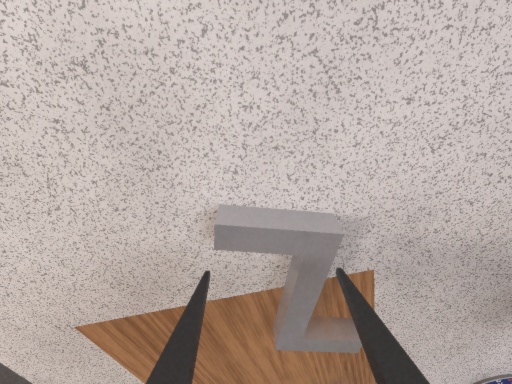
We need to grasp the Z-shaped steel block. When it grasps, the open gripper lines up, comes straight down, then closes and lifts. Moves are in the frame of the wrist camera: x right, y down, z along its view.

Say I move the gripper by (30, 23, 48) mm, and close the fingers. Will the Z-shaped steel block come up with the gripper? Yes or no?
Yes

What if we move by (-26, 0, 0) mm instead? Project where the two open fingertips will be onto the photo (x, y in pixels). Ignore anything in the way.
(161, 272) and (287, 269)

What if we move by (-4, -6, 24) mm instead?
(211, 250) and (316, 247)
